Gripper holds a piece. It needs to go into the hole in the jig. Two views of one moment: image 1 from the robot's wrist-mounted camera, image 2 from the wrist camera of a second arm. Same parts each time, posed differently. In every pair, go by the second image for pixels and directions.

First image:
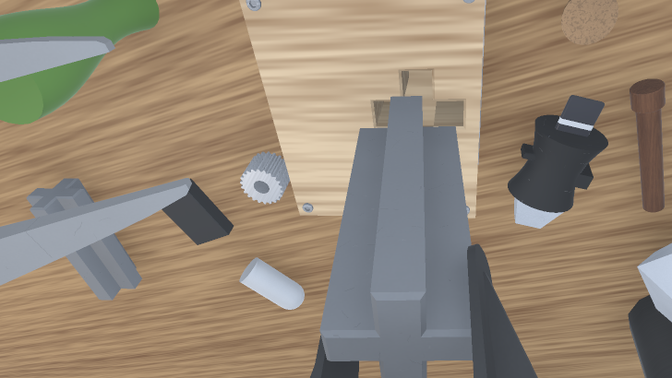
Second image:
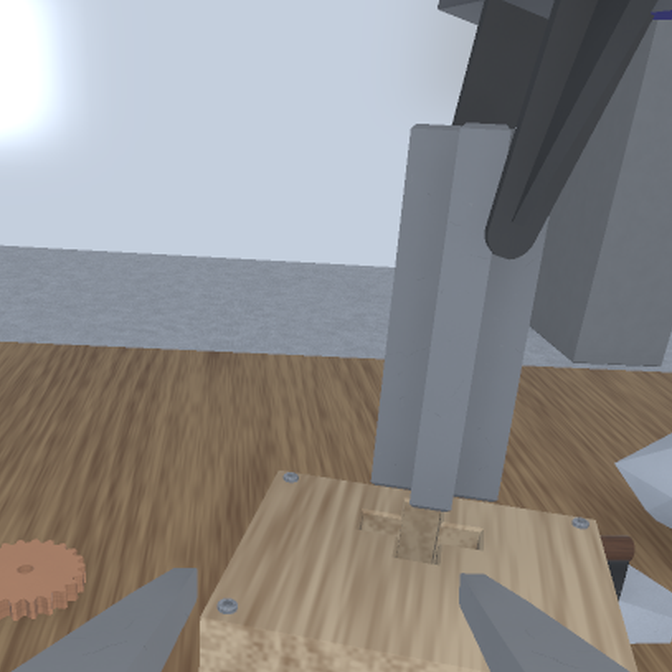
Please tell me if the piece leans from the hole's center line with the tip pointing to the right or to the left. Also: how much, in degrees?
Right, 1 degree

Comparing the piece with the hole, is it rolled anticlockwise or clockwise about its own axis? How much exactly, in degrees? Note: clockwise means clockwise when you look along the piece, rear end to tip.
Clockwise, 2 degrees

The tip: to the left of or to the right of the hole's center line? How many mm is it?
Right, 1.9 mm

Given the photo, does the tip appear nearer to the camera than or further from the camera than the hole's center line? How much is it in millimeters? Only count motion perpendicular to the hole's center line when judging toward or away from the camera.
Nearer, 2.8 mm

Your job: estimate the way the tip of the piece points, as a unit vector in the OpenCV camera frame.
[-0.06, 0.92, 0.39]

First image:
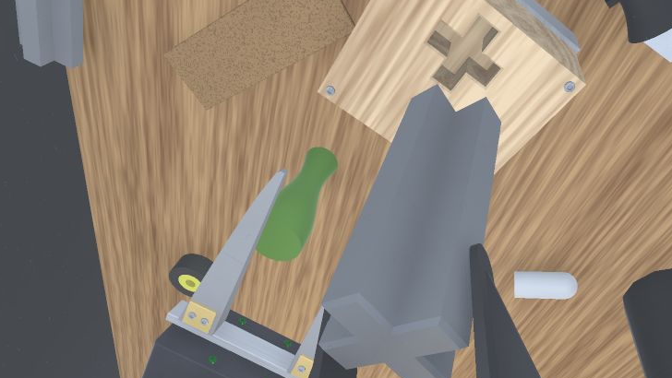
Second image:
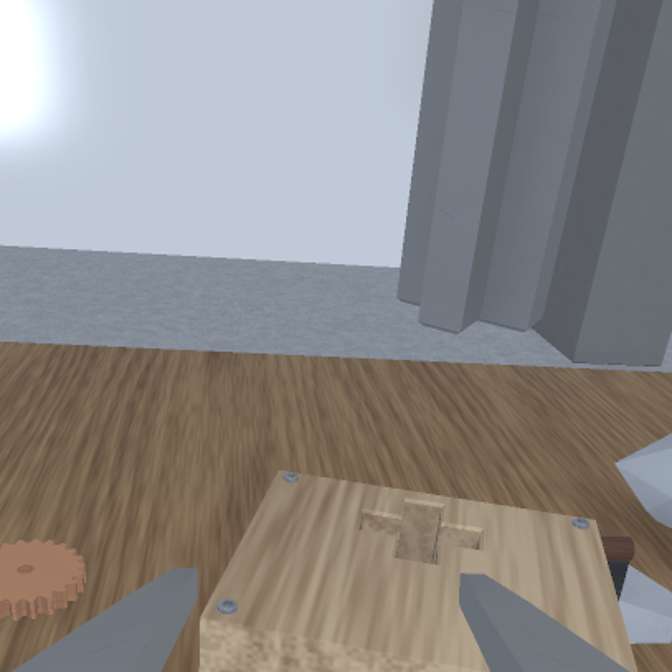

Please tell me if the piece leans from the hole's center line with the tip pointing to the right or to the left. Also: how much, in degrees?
0 degrees

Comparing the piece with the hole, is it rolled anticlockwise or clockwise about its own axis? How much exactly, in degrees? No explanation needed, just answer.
Clockwise, 21 degrees

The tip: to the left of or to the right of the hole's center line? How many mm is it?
Right, 2.5 mm

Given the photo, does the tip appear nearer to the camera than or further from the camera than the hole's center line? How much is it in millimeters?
Nearer, 3.0 mm

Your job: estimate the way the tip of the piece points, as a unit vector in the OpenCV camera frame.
[-0.04, 0.83, 0.55]

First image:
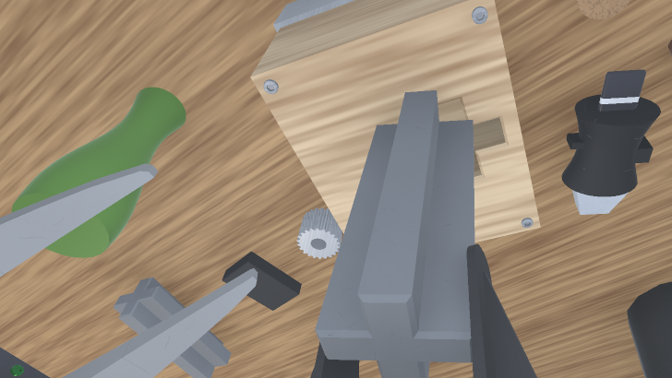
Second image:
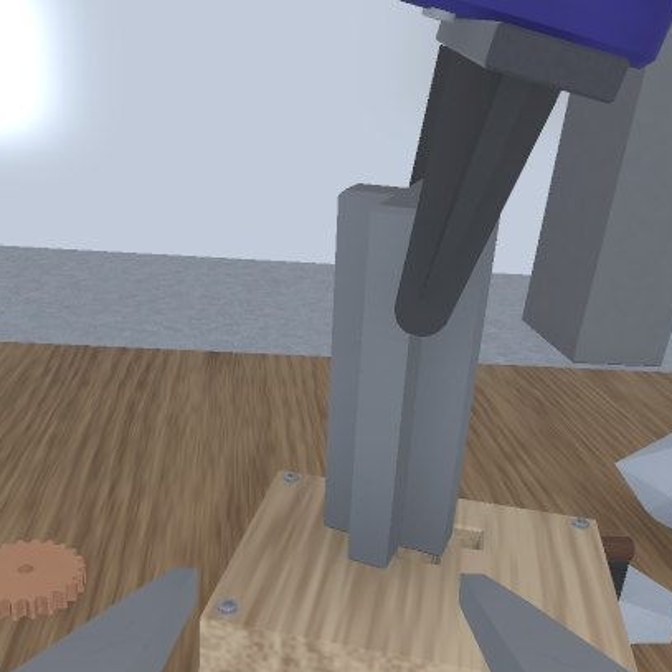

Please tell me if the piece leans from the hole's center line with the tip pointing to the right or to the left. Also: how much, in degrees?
Right, 2 degrees

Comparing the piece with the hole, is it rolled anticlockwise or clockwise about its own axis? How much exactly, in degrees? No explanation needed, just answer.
Clockwise, 12 degrees

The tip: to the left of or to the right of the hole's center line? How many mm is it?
Left, 9.8 mm

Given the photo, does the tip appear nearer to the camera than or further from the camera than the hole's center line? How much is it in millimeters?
Nearer, 10.1 mm

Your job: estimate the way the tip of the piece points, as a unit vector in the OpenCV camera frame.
[-0.01, 0.85, 0.53]

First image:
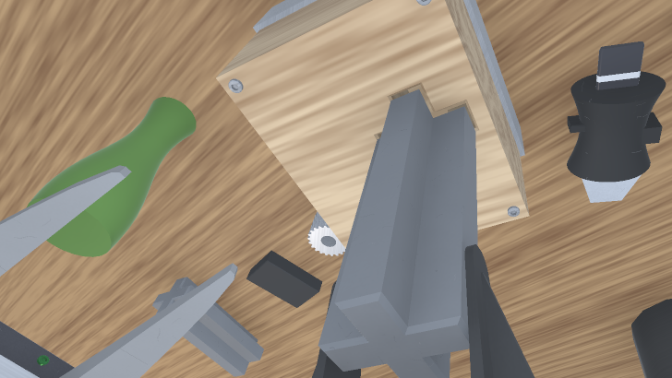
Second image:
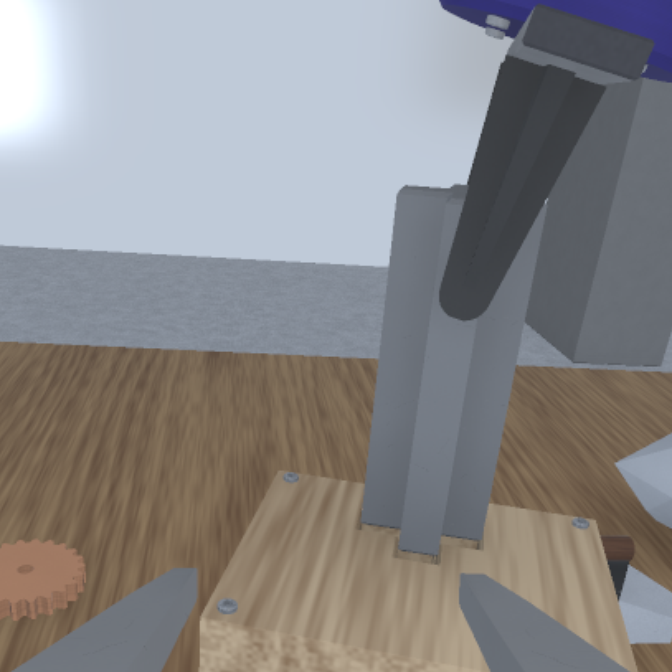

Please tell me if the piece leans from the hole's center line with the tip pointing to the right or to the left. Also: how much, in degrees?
Right, 1 degree

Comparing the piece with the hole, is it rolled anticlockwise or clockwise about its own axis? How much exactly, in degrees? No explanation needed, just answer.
0 degrees

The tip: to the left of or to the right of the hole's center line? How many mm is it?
0.0 mm

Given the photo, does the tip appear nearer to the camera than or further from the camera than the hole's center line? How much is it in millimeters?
Further, 0.1 mm

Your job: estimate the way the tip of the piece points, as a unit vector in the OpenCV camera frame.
[-0.05, 0.88, 0.47]
